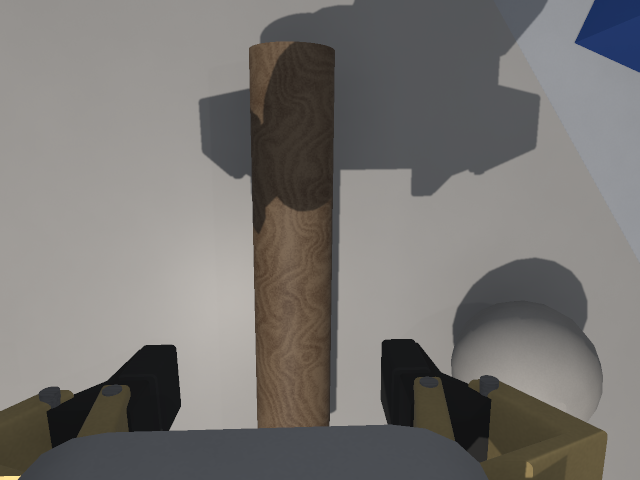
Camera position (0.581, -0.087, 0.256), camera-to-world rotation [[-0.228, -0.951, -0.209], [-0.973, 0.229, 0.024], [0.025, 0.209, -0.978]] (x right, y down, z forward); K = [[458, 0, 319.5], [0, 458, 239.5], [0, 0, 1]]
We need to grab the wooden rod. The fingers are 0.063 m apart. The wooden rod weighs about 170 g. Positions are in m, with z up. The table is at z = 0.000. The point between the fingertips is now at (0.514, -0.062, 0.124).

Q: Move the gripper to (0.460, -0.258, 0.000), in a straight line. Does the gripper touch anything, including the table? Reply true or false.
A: true
